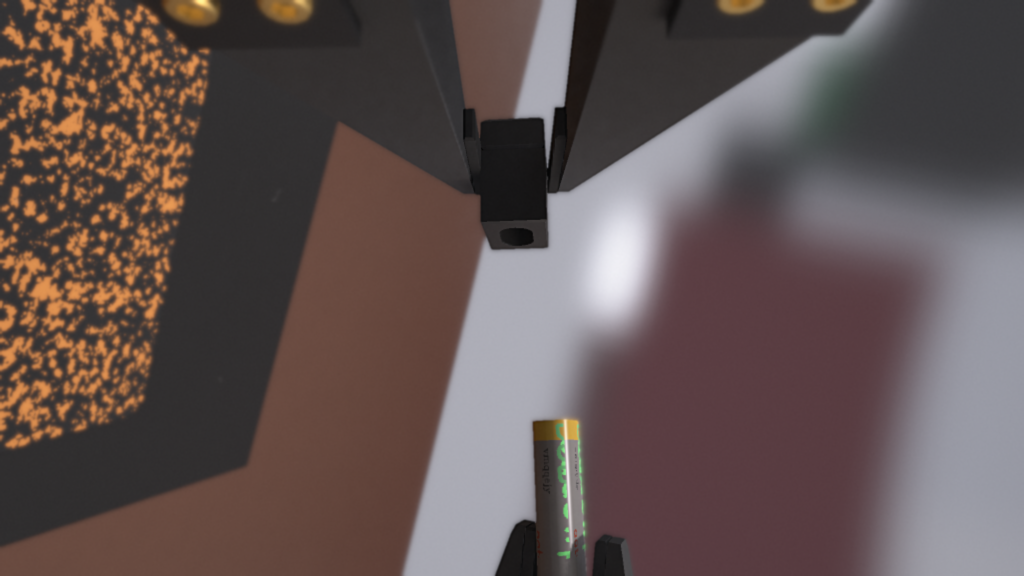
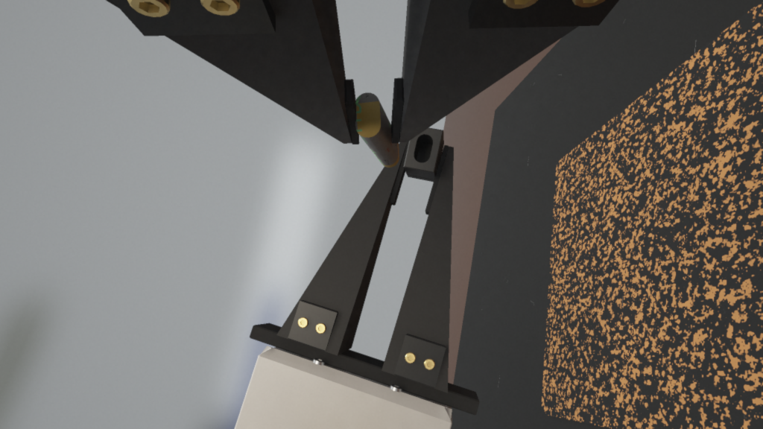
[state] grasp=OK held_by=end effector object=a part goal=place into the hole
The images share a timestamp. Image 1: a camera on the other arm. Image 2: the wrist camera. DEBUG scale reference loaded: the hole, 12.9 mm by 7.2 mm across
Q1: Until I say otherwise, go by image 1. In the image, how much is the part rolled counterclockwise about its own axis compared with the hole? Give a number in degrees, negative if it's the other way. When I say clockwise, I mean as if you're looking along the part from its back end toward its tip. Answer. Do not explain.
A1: 16

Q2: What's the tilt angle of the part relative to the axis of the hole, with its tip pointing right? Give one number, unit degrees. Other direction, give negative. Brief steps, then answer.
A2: Tip at (555, 420)
20 mm back along its center line: (561, 536)
If it were straight, that would be at (558, 536)
The difference has a component of 2.2 px right
At about 5.67 px/mm, that's 2.2 / 5.67 = 0.4 mm
Its back end leans asin(0.4 / 20) = 1° that way, so its tip points left
=> -1

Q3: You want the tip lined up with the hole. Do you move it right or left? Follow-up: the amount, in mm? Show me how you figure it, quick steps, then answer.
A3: Tip at (555, 420), hole at (516, 237)
Gap along the axis ≈ 39.7 mm
Pushed straight in, it lands at (550, 216)
Its miss has a component of 33.7 px right
Scale that way ≈ 4.8 px/mm
Offset = 33.7 / 4.8 = 7.0 mm
=> left, 7.0 mm

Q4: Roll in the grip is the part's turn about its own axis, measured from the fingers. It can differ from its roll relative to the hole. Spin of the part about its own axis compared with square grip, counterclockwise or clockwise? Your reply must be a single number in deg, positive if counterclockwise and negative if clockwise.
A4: 2

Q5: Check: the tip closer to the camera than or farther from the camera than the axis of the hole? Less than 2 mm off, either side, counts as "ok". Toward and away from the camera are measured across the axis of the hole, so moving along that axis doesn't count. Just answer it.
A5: closer

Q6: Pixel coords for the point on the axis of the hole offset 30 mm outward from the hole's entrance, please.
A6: (518, 375)

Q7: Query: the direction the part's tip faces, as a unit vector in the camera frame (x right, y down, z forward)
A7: [-0.03, -0.97, 0.25]

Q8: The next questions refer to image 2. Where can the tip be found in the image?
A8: (389, 150)

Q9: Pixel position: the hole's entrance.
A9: (423, 148)

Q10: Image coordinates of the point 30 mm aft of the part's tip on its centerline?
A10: (374, 125)

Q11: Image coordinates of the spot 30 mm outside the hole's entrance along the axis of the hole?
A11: (419, 128)

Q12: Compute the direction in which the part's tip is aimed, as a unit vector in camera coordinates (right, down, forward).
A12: [0.16, 0.11, 0.98]

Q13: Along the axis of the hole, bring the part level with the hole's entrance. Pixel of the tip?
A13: (400, 172)

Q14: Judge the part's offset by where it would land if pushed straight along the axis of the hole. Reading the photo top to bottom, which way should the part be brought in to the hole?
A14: Toward the top

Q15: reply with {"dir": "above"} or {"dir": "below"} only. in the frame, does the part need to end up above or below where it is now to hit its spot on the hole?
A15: {"dir": "above"}
